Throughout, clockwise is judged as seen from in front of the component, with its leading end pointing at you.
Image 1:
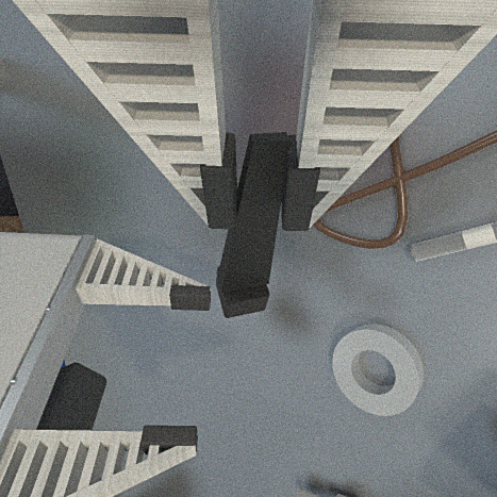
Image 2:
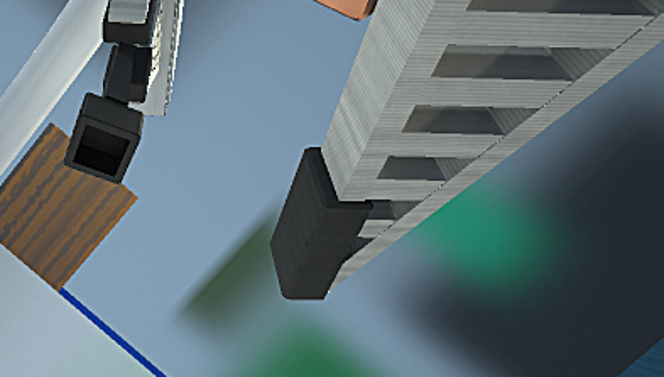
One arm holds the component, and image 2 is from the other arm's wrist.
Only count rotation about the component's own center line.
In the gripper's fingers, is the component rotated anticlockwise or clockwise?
Clockwise
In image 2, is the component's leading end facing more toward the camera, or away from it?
Toward
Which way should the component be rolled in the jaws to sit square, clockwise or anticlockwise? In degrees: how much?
Anticlockwise, 18°
